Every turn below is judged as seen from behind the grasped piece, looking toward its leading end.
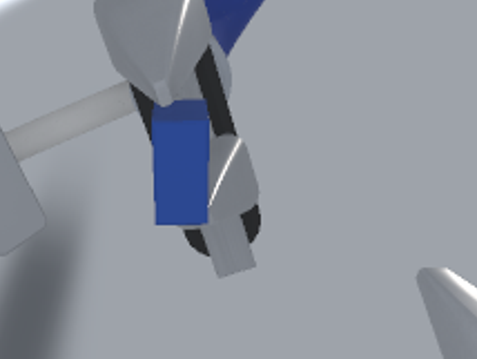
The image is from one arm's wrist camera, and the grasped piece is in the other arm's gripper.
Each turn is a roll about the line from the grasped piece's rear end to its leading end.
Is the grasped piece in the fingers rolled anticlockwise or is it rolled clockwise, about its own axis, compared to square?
anticlockwise
